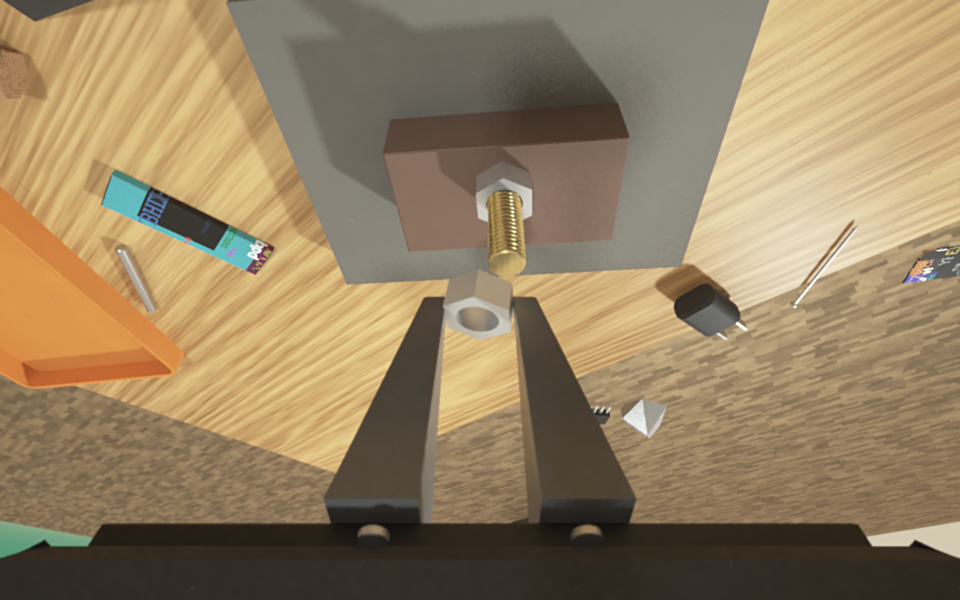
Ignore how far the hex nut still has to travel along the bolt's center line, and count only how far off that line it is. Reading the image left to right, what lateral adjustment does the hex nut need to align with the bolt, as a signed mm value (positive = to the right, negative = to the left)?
+8.0 mm
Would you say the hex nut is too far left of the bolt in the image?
Yes
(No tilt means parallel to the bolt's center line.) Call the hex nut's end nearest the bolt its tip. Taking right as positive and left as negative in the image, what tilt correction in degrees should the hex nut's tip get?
-8°
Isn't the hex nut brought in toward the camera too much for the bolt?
No
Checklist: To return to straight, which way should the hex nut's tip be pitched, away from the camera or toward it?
The tip should be pitched 3° away from the camera.
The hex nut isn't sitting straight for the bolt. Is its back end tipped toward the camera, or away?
Away
